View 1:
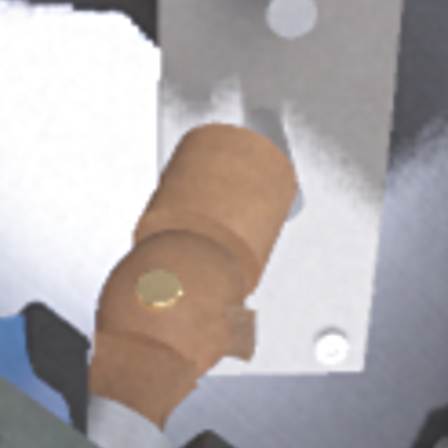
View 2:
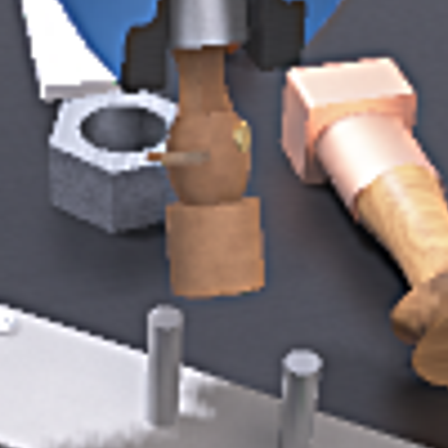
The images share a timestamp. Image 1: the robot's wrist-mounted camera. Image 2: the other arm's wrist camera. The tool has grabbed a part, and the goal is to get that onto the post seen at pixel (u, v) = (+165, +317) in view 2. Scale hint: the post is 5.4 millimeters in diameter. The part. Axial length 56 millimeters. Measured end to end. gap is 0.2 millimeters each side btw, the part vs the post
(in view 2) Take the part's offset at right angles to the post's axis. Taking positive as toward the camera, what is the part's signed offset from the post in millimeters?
-3 mm
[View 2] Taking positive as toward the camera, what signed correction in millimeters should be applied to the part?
+3 mm
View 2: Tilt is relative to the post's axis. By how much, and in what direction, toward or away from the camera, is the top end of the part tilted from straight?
29° away from the camera
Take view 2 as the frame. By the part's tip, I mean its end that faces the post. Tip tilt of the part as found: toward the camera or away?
As found, the tip is tilted 29° toward the camera.
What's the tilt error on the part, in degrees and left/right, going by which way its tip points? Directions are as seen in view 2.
7° right
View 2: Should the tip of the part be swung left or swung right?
It should be swung left.
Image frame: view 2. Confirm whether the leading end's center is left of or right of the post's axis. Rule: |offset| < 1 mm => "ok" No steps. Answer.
Right
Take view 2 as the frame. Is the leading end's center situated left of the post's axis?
No
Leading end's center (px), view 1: [236, 170]
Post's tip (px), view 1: [281, 202]
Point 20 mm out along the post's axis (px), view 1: [304, 298]
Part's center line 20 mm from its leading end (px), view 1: [170, 307]
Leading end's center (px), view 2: [218, 289]
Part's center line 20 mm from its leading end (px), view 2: [208, 157]
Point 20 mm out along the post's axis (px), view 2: [169, 209]
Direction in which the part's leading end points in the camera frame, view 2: [0.08, 0.97, 0.23]
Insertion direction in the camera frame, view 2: [-0.03, 0.74, 0.68]
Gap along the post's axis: 4 mm
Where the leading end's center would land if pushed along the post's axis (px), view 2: [217, 308]
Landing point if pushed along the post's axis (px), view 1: [233, 155]
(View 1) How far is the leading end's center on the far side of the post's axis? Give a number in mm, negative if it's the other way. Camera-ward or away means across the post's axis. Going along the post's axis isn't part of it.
-7
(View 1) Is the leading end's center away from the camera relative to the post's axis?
No
